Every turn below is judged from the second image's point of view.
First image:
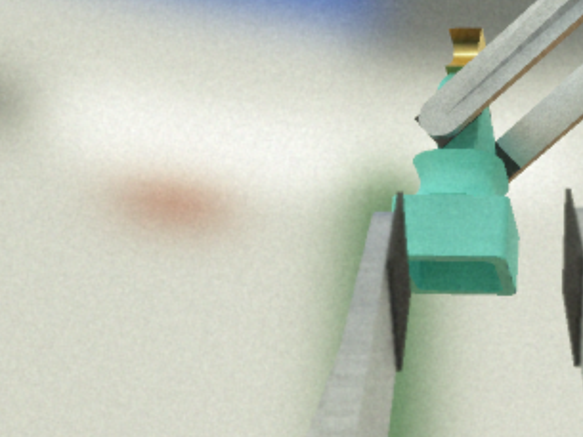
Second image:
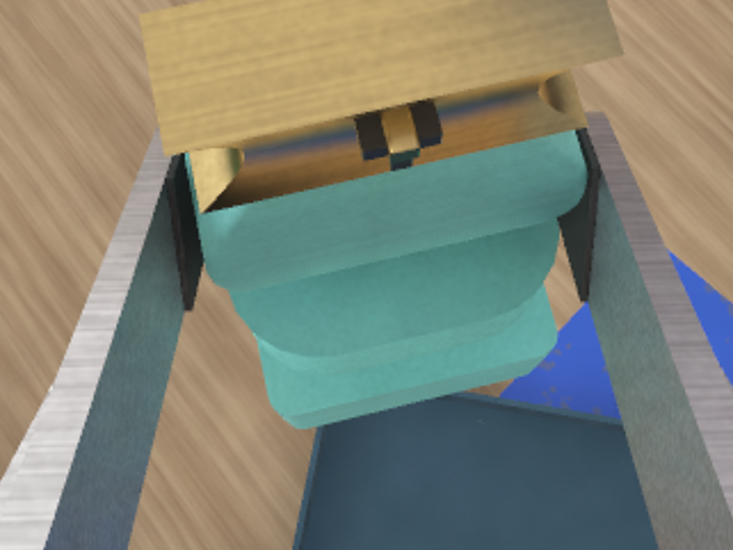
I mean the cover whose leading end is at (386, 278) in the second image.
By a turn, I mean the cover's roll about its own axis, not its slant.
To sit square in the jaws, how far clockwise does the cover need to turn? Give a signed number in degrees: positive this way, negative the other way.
12.1
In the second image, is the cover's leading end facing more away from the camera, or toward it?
away
